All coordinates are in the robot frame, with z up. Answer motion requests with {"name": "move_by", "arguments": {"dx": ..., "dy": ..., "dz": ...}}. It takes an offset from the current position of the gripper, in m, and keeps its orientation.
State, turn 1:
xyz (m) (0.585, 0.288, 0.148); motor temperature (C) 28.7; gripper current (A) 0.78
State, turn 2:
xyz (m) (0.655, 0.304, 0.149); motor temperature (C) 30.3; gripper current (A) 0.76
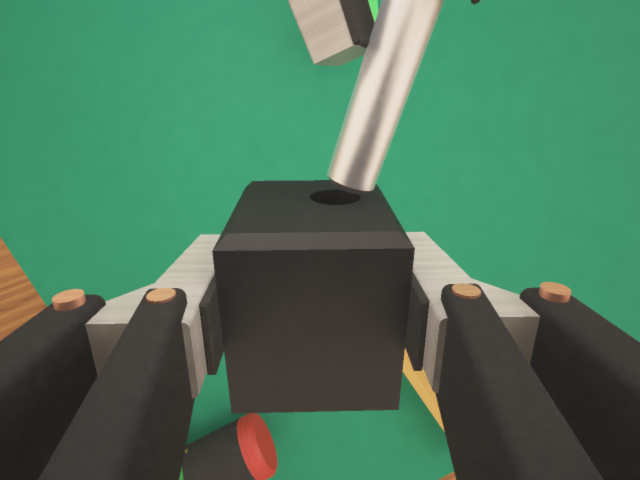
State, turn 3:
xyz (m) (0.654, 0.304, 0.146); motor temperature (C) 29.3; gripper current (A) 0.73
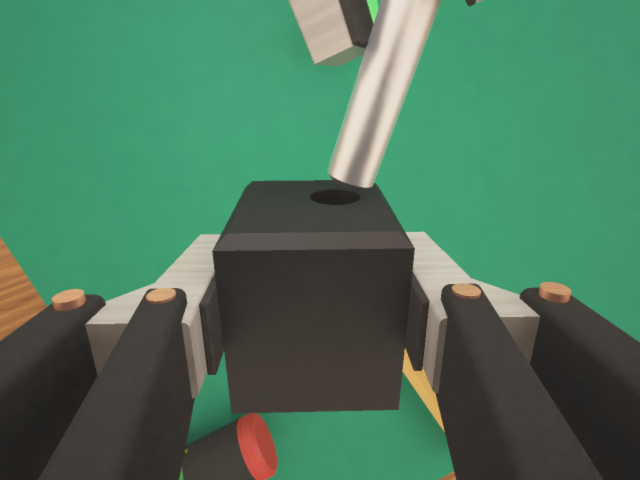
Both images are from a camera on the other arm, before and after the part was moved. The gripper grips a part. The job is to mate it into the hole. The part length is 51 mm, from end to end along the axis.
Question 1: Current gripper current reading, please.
0.73 A
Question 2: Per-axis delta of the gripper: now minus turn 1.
(0.069, 0.016, -0.002)
